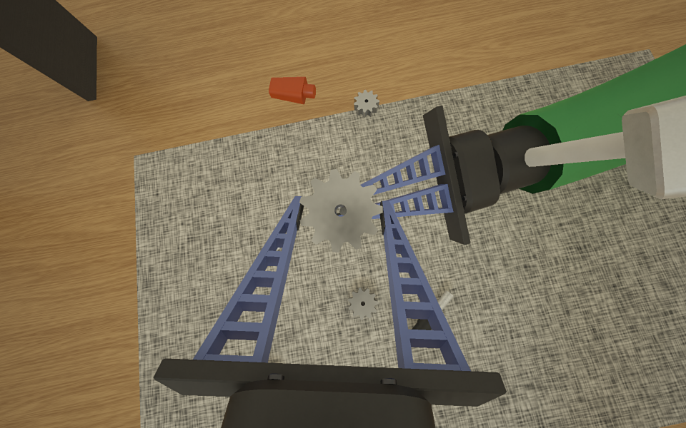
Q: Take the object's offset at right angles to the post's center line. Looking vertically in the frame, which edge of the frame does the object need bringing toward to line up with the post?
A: The bottom edge
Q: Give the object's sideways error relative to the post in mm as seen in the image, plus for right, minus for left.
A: -1.7 mm
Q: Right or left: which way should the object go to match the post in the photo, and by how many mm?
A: Right, 1.7 mm
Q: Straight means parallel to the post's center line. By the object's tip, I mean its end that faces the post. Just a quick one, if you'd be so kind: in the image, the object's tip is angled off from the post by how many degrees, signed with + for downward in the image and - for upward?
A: +10°
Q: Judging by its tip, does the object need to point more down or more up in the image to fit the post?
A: up
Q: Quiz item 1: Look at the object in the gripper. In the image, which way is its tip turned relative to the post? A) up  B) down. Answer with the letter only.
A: B
